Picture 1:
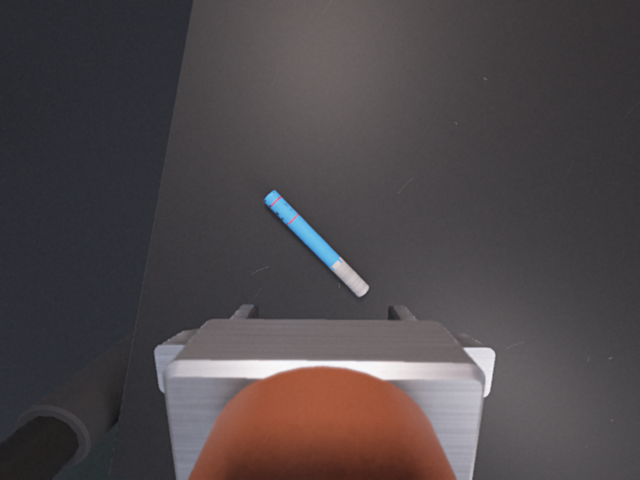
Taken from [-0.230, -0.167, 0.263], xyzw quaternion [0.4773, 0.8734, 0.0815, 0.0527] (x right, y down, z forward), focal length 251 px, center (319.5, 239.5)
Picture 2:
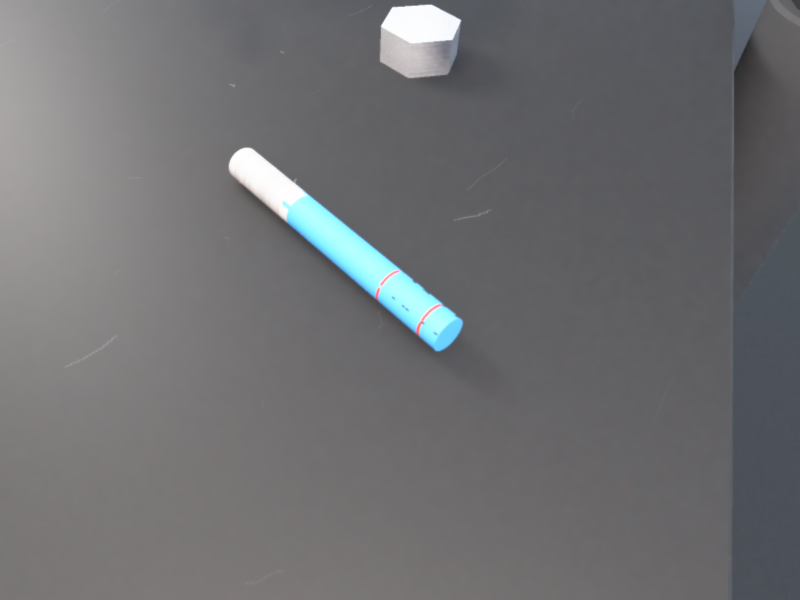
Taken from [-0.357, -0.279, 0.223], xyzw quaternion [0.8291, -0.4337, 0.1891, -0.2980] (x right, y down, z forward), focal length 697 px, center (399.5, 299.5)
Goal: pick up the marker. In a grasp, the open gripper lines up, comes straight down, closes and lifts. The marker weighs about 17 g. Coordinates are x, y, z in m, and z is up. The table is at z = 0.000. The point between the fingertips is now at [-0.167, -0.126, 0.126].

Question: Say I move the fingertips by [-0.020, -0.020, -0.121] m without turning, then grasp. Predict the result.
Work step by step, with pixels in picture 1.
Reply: Open fingertips: [281, 236] and [353, 236]
Their height above the table: 0.005 m
Way in: clear.
The fingers overlap it by 0.011 m from their tips.
Width at the pads: 0.034 m
Once gripped, the pads press on it head-on.
Weight: about 17 g
Center of mass: [318, 245], 0.012 m horizontally from the middle of where it's gripped
The pads can hold that.
Answer: It's held firmly, and lifts cleanly.
